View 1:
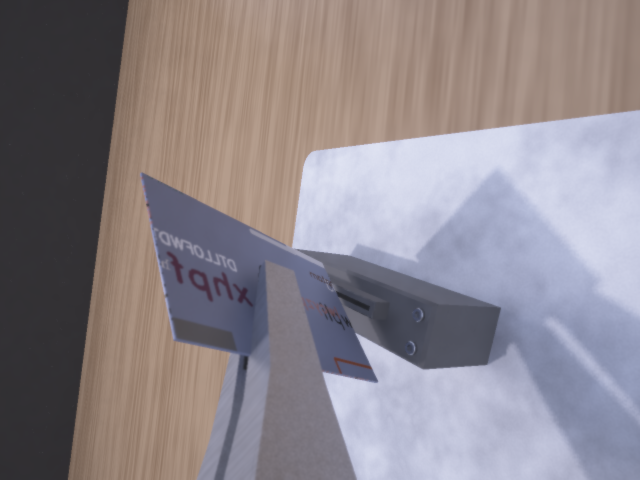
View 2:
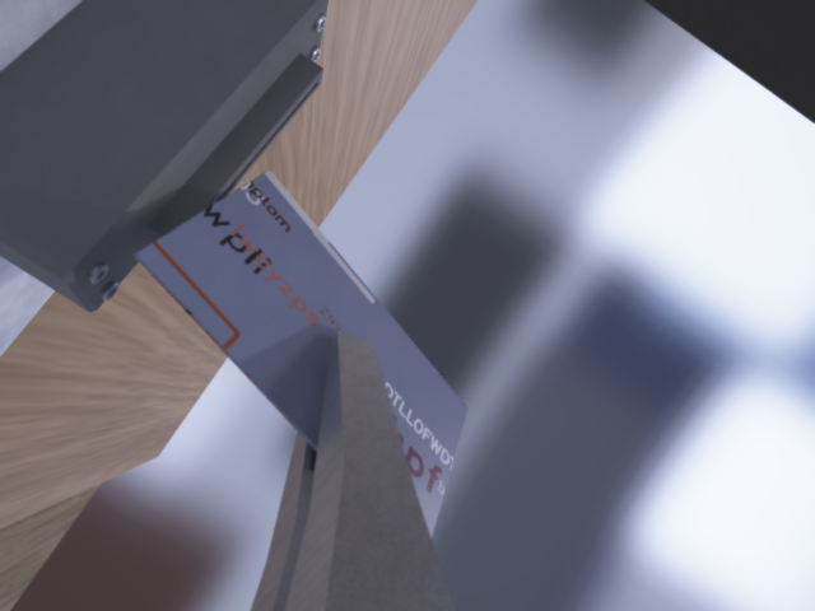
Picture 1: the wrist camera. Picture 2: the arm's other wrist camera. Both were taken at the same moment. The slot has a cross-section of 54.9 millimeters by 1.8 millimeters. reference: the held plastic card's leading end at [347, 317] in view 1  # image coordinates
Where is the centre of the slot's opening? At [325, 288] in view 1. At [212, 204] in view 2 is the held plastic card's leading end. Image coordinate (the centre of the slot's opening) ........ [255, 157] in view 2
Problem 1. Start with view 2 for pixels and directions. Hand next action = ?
Swing the held plastic card's back end 17 deg up in the image and 10 deg closer to the camera, pivoting on its tip. Twist it 36 deg counterclockwise, as seen from its back end. Move the held plastic card 14.5 mm up in the image and 13.1 mm farther from the camera. Then guide it straight in.
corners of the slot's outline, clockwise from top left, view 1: [291, 270], [368, 305], [367, 310], [290, 274]
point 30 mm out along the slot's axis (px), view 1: [261, 283]
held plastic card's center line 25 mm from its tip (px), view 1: [307, 302]
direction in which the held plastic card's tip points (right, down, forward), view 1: [0.58, 0.33, 0.74]
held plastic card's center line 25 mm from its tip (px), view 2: [288, 291]
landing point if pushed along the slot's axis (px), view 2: [207, 201]
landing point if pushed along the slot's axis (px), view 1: [350, 317]
